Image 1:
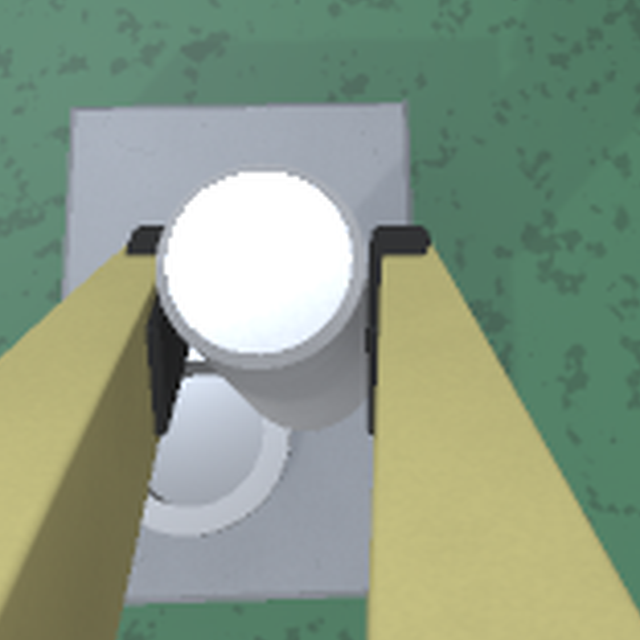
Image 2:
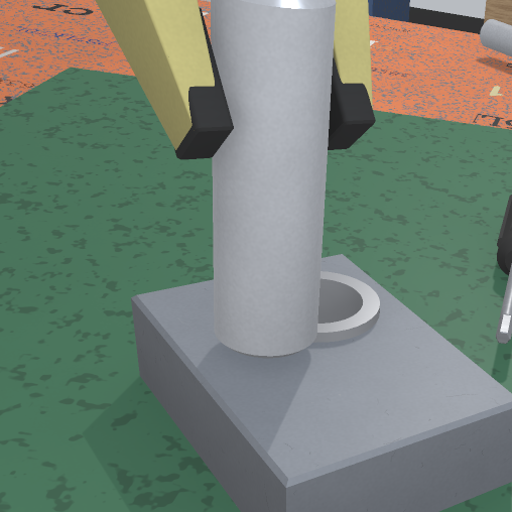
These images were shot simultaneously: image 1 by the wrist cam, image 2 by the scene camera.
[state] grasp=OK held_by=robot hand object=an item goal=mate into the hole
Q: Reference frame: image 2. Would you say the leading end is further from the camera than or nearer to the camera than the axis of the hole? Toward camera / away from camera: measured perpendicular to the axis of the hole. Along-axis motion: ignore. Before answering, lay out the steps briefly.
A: Leading end at [266, 335], hole at [316, 300]
Gap along the axis ≈ 0.6 mm
Pushed straight in, it lands at [266, 337]
Its miss has a component of 38.0 px nearer to the camera
Scale that way ≈ 2.18 px/mm
Offset = 38.0 / 2.18 = 17.4 mm
Answer: Nearer
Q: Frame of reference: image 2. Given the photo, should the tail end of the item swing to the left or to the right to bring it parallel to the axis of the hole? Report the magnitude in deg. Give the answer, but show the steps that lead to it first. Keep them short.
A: Leading end at [266, 335]
50 mm back along its center line: [271, 111]
If it were straight, that would be at [260, 111]
The difference has a component of 10.7 px to the right
At about 5.4 px/mm, that's 10.7 / 5.4 = 2.0 mm
Its tail end leans asin(2.0 / 50) = 2° that way, so its leading end points to the left
Answer: 2° left
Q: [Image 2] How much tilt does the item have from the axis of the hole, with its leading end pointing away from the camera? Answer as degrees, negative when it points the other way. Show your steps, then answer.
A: If it were straight, the item would be seen about 59° from end-on
It's seen about 60° from end-on
Its tail end leans 60 - 59 = 1° further from the camera, so its leading end points nearer to the camera
Answer: -1
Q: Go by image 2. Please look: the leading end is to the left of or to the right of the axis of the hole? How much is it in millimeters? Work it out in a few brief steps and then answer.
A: Leading end at [266, 335], hole at [316, 300]
Gap along the axis ≈ 0.6 mm
Pushed straight in, it lands at [266, 337]
Its miss has a component of 50.2 px to the left
Scale that way ≈ 4.46 px/mm
Offset = 50.2 / 4.46 = 11.3 mm
Answer: 11.3 mm left
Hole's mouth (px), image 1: [191, 432]
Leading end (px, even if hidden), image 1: [307, 360]
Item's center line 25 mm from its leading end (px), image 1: [295, 334]
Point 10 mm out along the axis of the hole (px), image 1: [184, 426]
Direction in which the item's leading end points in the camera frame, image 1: [0.00, 0.31, 0.95]
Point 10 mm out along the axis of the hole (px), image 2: [316, 262]
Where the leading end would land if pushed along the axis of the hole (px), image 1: [307, 360]
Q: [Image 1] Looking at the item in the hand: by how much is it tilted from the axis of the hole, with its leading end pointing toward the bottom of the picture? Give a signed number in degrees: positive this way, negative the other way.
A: 0
